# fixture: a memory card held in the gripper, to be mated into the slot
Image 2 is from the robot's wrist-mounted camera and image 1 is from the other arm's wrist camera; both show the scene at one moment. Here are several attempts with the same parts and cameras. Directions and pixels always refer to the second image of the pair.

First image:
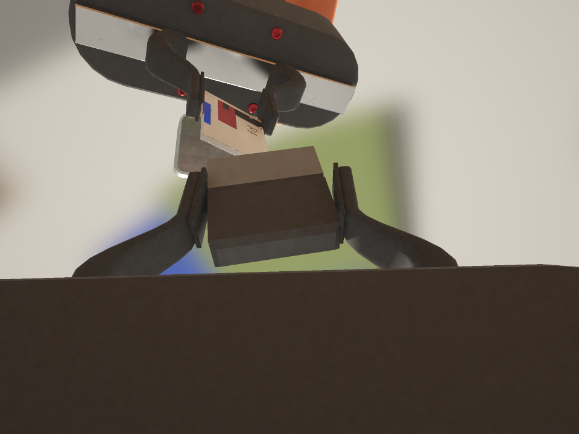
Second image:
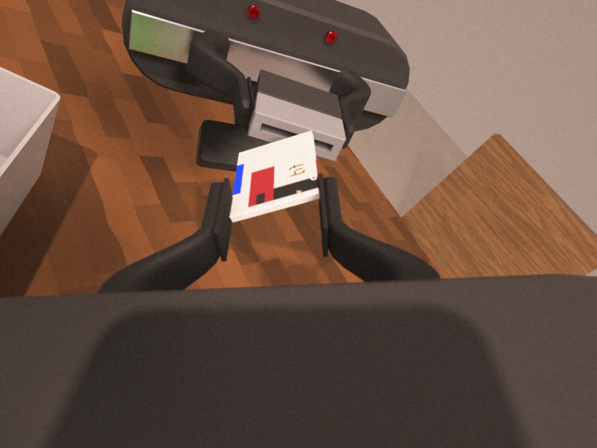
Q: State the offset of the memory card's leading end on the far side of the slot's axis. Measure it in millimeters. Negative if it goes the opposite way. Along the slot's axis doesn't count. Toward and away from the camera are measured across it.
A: -2.0

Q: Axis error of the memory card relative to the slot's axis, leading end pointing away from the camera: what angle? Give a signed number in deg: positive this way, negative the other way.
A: 2

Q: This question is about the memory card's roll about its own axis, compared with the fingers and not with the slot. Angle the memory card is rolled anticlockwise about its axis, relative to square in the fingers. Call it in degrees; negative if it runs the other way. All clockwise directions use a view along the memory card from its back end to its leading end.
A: 15

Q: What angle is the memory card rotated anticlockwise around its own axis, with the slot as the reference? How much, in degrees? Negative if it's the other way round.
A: 38
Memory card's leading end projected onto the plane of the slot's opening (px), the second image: (276, 132)

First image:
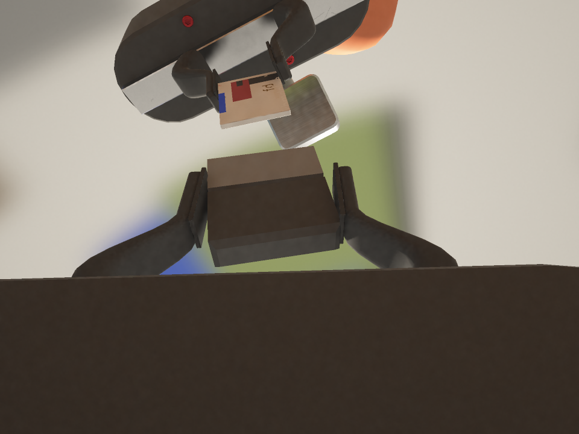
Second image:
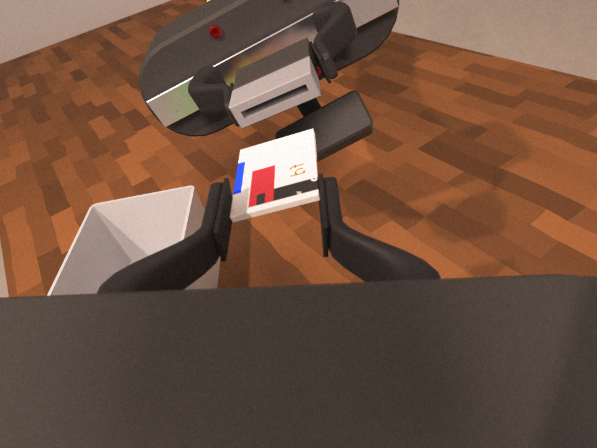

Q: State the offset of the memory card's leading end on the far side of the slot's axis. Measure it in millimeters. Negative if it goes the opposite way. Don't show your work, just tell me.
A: 2.2

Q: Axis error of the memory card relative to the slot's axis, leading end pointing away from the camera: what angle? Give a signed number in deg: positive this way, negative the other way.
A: 0

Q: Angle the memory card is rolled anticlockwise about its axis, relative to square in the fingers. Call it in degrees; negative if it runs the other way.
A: 15

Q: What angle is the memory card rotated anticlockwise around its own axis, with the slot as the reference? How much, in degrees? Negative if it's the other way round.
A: -6
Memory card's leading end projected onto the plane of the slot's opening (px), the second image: (278, 108)

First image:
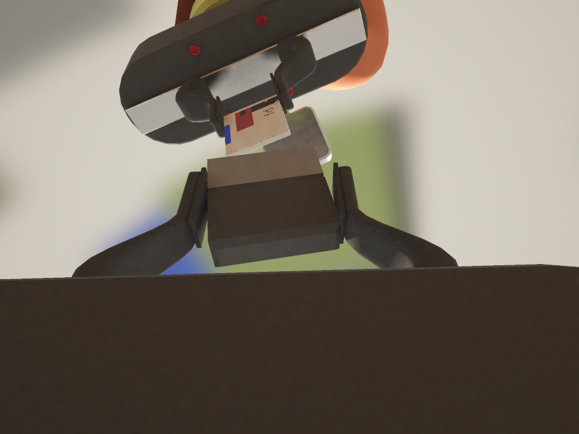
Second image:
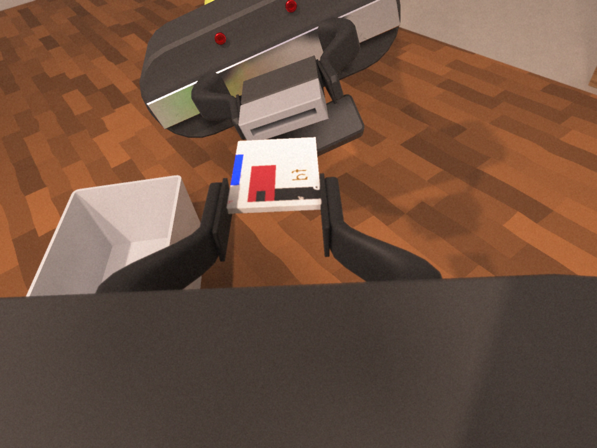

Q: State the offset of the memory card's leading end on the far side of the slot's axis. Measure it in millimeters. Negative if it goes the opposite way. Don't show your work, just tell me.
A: -6.6

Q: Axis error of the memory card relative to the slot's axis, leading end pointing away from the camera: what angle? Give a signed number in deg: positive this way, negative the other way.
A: 3

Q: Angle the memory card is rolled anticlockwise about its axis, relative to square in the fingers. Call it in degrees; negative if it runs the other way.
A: 0

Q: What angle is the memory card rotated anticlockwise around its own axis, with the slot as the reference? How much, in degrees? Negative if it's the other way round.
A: -17
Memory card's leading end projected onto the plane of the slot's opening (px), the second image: (276, 106)

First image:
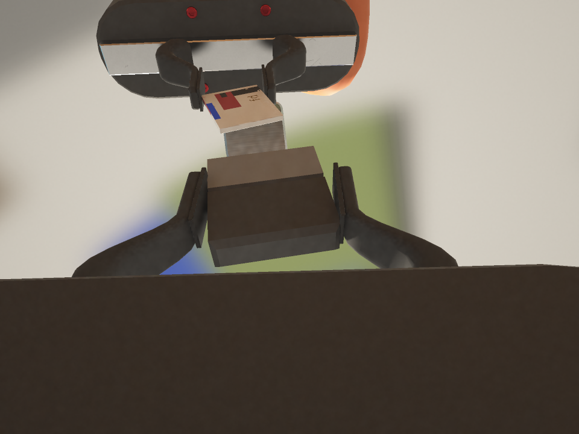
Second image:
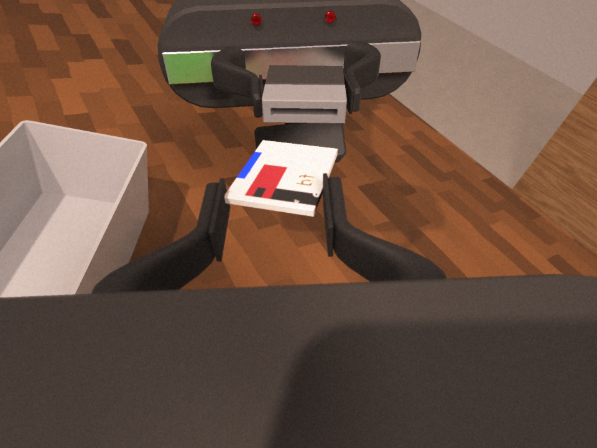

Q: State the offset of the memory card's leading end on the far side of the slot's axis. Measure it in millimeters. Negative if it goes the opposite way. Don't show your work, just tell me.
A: -3.6

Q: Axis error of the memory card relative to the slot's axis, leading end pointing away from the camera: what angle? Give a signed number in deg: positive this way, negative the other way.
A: 2

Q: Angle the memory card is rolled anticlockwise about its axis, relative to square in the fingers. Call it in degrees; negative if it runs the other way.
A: -2

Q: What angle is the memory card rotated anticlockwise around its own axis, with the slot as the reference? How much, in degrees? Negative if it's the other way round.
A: 1
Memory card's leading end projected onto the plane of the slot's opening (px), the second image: (302, 103)

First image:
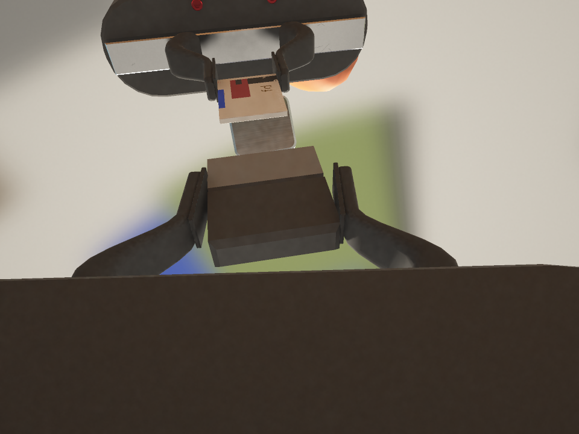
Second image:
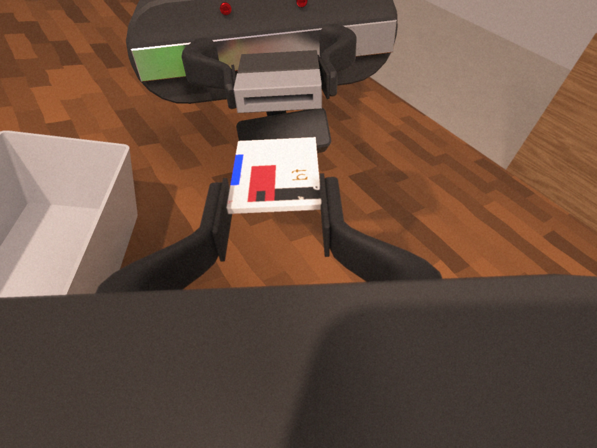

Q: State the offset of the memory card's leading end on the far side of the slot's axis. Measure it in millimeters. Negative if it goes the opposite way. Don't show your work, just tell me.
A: 0.4

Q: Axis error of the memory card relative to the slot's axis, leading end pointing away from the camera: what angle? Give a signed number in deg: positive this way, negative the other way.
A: 0

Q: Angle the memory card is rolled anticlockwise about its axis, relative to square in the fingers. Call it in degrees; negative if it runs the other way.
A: 0

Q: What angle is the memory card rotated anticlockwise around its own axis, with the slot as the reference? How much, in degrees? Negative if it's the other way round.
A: 0
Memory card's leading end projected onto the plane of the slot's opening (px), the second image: (278, 100)

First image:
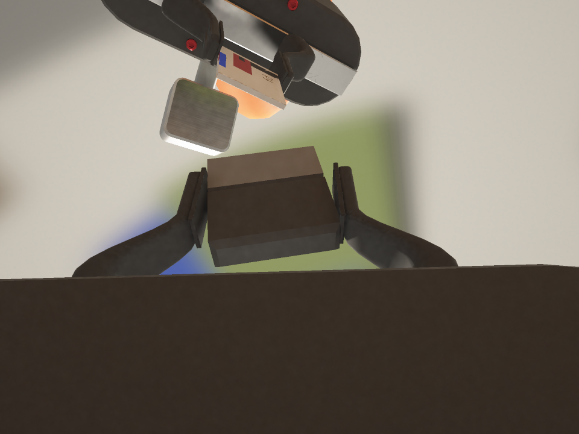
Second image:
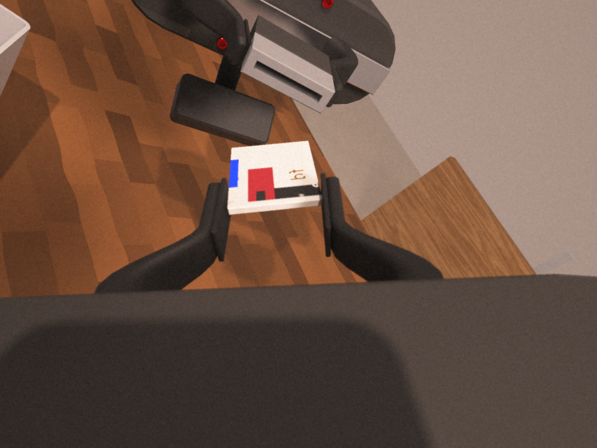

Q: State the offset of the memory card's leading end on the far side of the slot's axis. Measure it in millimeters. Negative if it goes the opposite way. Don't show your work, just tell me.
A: 11.4

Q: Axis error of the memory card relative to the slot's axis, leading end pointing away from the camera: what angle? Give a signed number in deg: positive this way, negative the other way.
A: 5

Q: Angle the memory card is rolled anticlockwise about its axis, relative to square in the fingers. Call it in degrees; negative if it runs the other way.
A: 0

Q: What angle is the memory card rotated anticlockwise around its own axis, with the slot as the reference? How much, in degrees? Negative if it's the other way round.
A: 32
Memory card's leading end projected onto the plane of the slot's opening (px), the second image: (272, 112)
